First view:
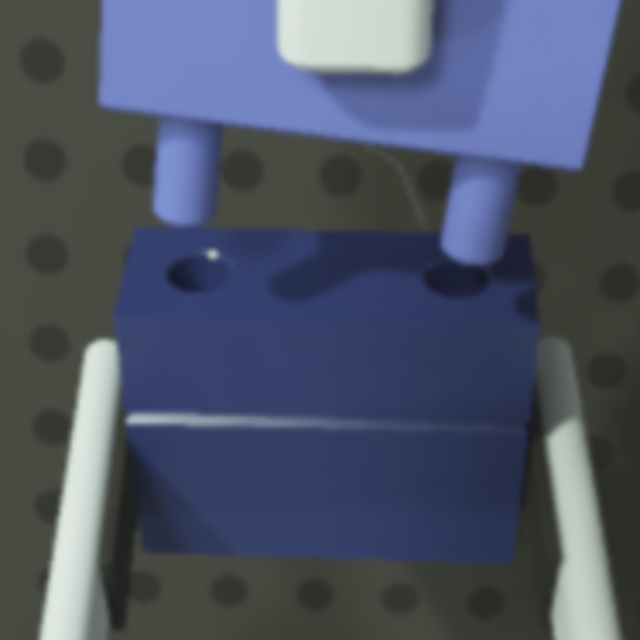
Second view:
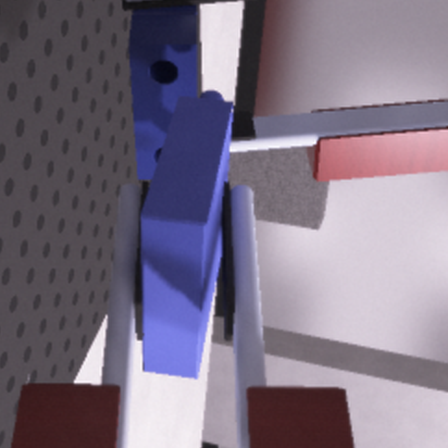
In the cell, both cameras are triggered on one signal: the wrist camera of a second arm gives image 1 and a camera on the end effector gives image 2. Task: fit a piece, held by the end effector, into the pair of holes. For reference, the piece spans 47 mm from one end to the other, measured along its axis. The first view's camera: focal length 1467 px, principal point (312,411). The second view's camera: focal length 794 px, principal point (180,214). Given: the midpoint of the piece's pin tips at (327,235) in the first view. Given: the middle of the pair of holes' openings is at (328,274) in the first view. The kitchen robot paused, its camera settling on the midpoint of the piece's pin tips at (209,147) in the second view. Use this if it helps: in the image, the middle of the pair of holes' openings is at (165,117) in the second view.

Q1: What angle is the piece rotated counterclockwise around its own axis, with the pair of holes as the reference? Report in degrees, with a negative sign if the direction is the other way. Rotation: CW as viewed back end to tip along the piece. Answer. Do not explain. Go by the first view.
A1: -1.5
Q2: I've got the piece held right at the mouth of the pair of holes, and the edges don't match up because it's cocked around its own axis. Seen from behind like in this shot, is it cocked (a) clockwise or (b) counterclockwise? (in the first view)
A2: a
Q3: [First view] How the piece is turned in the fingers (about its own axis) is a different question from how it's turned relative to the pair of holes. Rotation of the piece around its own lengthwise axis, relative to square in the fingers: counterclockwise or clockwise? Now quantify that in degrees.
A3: 1.1 degrees clockwise
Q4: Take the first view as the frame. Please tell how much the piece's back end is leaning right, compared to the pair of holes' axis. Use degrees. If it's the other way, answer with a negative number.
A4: +6.8
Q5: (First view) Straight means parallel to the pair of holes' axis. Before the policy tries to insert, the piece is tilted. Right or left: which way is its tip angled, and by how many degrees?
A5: Left, 6.8 degrees
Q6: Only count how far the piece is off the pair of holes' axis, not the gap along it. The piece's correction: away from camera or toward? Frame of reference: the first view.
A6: Away from the camera.
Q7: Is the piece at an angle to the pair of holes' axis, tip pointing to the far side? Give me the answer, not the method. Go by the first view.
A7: no
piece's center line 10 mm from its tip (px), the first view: (343,118)
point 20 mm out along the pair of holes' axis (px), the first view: (327,73)
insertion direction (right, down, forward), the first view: [0.01, 0.75, 0.66]
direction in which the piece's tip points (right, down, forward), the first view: [-0.11, 0.83, 0.55]
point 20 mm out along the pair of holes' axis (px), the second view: (162,179)
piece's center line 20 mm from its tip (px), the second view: (195,206)
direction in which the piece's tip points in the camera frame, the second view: [0.16, -0.62, 0.77]
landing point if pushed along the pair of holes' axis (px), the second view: (208,115)
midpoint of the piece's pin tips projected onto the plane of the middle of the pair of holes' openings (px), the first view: (328,340)
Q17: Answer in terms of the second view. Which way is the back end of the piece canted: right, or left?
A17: It's canted left.
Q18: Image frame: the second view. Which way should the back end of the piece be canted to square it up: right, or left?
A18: It should be canted right.
